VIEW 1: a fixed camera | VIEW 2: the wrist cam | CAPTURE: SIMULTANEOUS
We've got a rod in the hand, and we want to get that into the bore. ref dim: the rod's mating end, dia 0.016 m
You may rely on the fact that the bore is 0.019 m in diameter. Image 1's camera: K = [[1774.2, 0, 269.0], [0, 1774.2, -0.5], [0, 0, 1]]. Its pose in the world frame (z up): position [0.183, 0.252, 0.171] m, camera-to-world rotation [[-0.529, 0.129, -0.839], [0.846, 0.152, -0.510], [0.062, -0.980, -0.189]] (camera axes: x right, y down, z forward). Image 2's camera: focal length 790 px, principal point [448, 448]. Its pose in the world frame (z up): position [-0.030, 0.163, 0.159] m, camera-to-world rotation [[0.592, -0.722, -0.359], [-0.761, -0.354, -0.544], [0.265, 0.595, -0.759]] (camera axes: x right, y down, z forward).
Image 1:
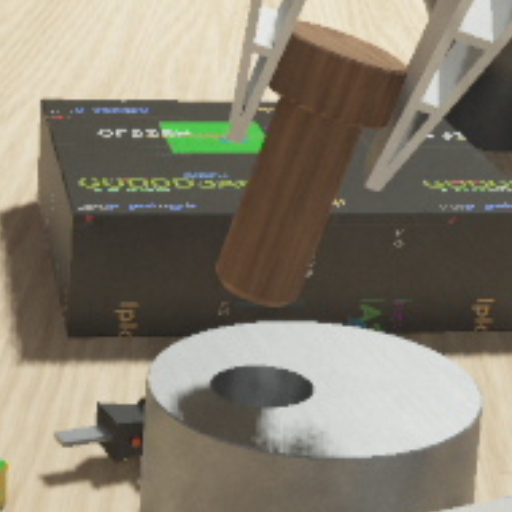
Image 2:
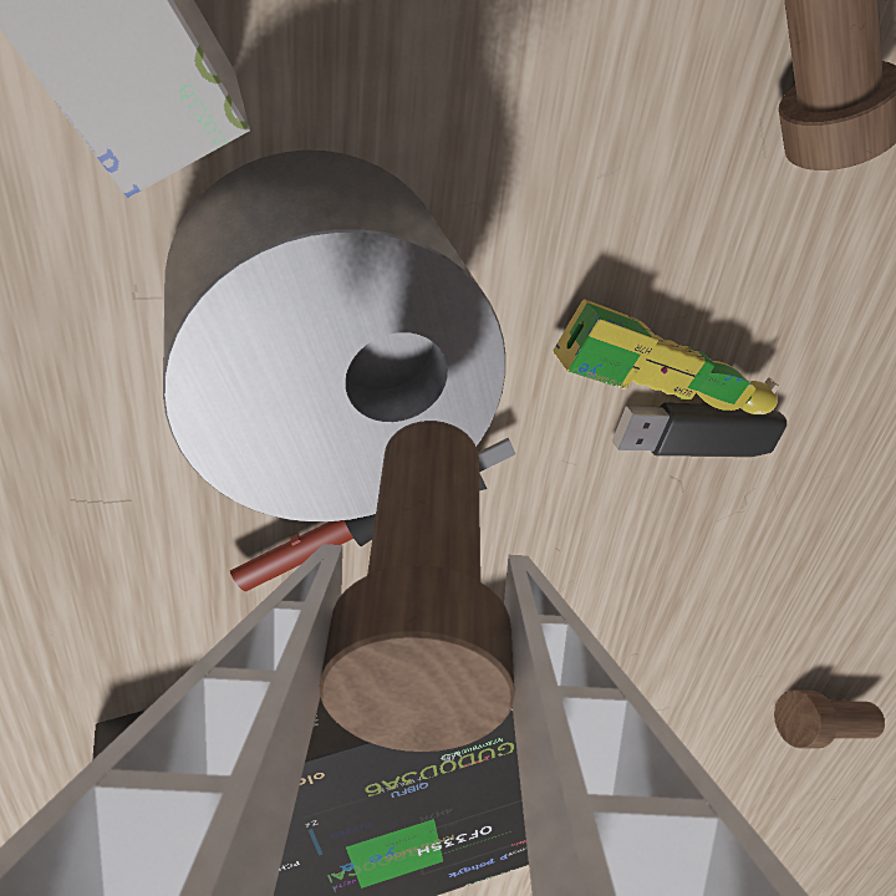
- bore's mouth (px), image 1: [262, 385]
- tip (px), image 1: [252, 290]
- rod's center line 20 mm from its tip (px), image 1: [290, 191]
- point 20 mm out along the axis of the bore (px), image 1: [269, 281]
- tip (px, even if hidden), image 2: [431, 453]
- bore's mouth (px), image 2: [397, 379]
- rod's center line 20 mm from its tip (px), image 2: [426, 534]
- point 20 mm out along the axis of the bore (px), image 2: [423, 444]
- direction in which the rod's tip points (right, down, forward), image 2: [0.02, -0.60, 0.80]
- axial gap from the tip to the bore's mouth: 16.4 mm
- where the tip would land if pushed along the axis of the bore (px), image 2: [409, 400]
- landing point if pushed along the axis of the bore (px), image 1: [247, 374]

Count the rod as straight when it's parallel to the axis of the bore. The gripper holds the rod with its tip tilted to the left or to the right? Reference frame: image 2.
The tip is tilted to the right.

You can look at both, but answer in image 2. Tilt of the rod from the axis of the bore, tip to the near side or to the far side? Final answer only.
far side

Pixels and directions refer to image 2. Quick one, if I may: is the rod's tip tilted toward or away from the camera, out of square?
Away

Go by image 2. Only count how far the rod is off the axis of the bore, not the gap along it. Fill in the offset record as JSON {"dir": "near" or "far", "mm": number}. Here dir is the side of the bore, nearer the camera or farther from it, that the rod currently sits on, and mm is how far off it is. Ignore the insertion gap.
{"dir": "far", "mm": 5.5}

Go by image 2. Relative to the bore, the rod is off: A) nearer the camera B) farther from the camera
B

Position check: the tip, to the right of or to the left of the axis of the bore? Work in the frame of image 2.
right

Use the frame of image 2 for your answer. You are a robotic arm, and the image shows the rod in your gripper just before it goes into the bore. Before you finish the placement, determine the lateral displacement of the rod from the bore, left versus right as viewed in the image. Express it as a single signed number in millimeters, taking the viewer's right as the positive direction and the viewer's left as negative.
+0.7 mm
